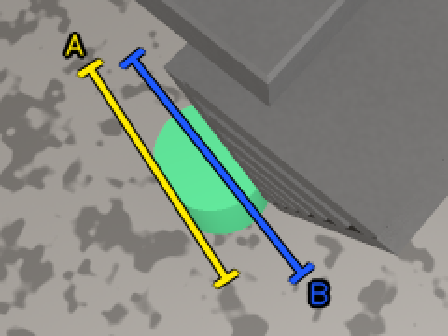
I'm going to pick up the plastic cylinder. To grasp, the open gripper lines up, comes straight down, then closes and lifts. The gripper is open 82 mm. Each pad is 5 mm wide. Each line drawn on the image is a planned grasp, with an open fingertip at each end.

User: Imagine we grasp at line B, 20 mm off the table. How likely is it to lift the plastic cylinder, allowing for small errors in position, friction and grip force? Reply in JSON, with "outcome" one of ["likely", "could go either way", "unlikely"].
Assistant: {"outcome": "likely"}
